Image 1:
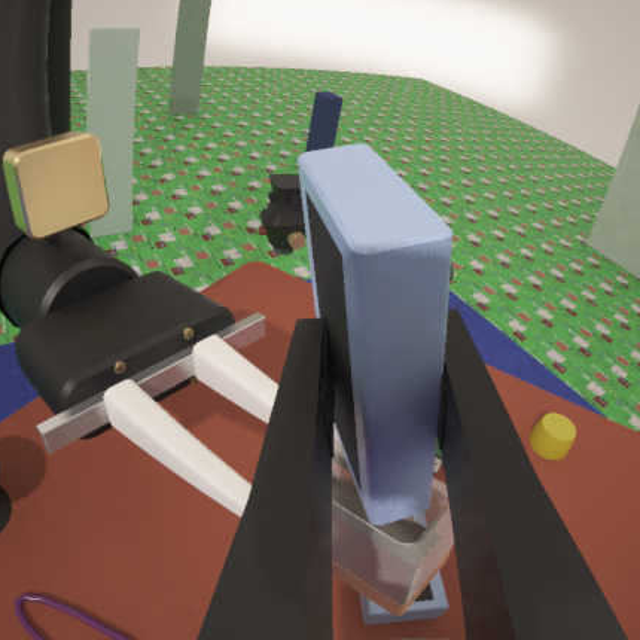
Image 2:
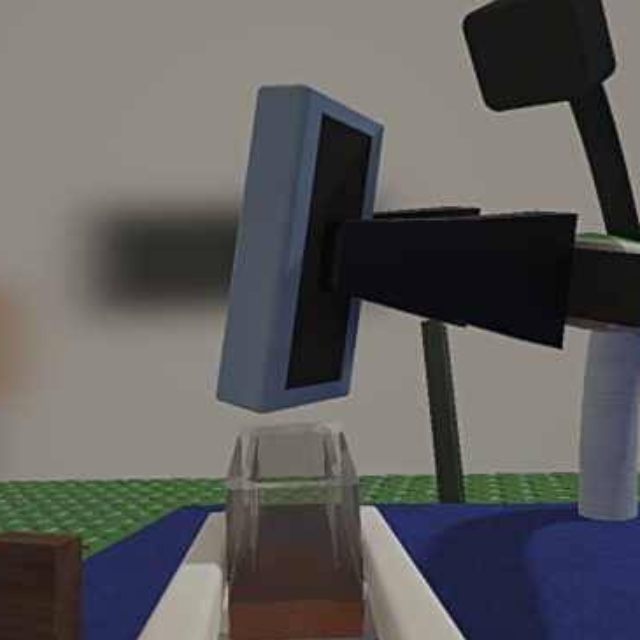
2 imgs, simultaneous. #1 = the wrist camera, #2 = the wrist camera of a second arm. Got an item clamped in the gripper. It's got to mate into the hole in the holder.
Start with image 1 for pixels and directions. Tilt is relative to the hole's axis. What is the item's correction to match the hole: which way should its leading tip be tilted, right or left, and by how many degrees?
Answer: Left, 5.9 degrees

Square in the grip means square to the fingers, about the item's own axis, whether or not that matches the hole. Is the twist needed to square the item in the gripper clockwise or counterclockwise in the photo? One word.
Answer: clockwise

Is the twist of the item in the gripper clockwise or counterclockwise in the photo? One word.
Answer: counterclockwise

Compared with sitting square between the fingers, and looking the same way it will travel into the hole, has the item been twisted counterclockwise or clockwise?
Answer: counterclockwise

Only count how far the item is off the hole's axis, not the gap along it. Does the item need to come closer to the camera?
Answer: No.

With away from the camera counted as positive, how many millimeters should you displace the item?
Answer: 0.9 mm

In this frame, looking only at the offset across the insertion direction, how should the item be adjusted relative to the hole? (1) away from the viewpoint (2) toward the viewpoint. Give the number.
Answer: 1

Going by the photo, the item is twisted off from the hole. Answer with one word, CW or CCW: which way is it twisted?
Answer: CW

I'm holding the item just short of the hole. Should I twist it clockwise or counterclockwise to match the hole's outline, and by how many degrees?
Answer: Counterclockwise, 35.1 degrees.

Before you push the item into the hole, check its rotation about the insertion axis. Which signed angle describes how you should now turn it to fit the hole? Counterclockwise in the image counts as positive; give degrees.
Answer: +35.1°

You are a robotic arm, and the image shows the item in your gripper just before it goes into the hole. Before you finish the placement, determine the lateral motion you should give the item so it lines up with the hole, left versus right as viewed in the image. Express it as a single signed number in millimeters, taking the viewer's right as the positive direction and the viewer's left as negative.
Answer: -2.6 mm

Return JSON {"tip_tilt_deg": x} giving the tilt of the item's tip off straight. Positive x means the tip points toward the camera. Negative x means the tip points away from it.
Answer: {"tip_tilt_deg": -7.7}
